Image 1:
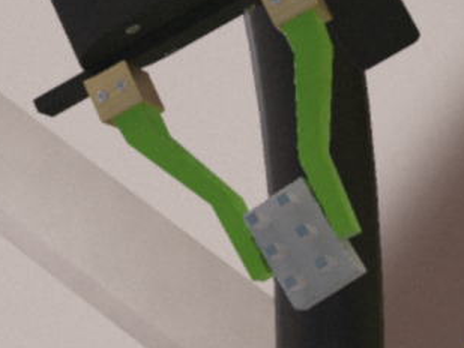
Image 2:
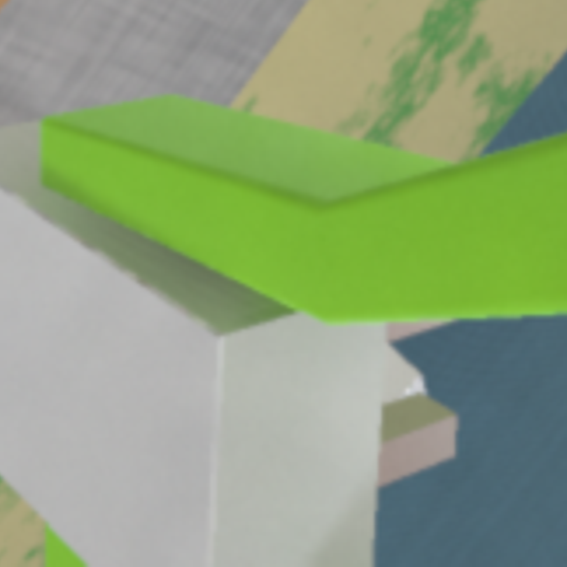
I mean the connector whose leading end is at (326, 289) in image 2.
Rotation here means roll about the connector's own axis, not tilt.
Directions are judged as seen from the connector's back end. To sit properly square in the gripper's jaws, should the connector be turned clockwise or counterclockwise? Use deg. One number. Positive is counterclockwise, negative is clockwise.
5
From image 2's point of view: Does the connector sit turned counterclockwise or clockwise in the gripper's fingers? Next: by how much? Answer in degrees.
5 degrees clockwise
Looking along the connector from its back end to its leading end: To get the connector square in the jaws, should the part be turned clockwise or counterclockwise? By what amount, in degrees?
5 degrees counterclockwise
